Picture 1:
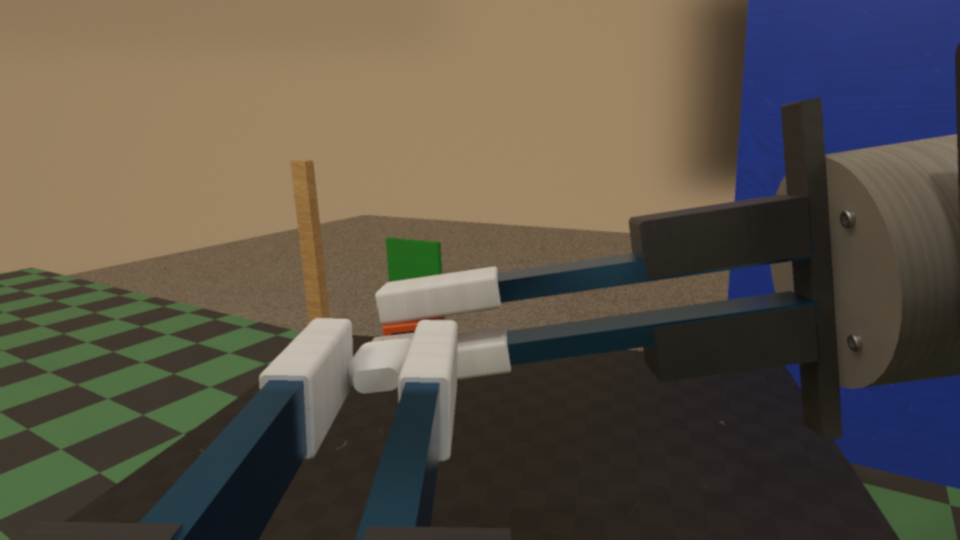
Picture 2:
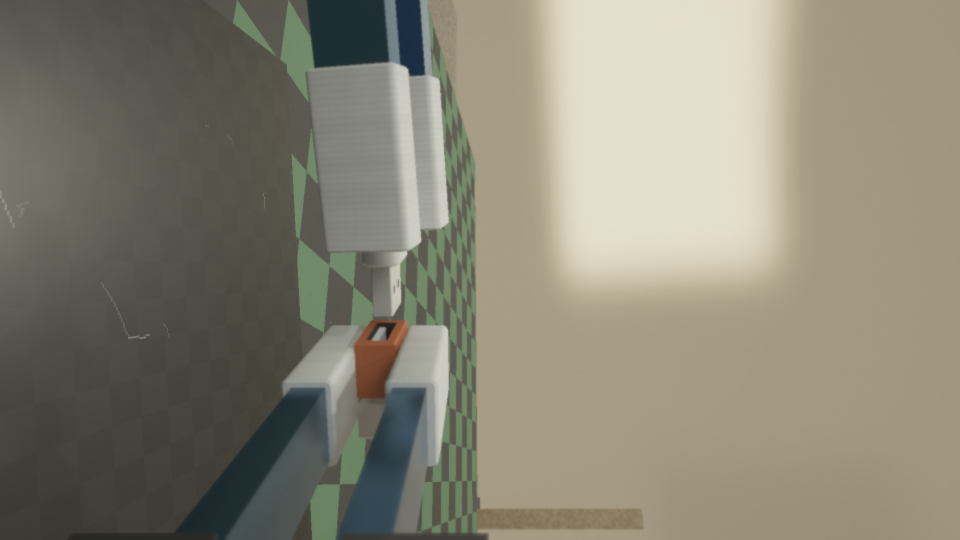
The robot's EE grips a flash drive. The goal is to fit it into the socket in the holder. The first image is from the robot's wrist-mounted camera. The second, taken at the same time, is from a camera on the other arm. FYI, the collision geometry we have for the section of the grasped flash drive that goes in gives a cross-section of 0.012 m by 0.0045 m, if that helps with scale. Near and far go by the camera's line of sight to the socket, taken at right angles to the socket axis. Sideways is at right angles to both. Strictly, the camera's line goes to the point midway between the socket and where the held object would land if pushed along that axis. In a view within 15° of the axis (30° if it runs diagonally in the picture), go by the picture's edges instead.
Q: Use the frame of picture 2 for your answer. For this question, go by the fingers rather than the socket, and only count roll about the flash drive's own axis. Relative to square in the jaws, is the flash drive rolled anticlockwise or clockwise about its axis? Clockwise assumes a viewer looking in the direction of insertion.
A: Anticlockwise

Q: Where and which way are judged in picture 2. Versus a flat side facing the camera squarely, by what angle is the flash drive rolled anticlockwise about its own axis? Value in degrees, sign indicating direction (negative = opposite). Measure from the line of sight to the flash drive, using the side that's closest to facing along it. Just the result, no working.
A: -12

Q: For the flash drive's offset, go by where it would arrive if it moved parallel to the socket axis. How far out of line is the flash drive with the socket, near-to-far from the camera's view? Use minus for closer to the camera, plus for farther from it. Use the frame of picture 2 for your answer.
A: +4 mm

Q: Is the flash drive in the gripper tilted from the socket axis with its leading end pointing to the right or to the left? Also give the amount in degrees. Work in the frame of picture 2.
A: 0°
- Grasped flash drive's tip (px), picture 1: (396, 342)
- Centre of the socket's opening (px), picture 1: (412, 339)
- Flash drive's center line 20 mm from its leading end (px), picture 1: (384, 365)
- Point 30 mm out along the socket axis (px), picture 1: (397, 374)
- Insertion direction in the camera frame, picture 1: [0.00, -0.16, 0.99]
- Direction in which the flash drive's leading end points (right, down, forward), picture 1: [0.01, -0.16, 0.99]
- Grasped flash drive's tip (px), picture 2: (387, 309)
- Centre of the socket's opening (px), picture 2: (382, 331)
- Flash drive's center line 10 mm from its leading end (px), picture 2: (385, 268)
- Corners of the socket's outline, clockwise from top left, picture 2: (377, 322), (397, 322), (387, 340), (365, 340)
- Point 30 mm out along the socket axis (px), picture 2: (376, 202)
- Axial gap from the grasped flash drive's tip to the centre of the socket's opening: 4 mm
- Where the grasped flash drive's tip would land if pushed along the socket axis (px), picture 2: (388, 325)
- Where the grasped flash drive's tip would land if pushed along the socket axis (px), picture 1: (398, 338)
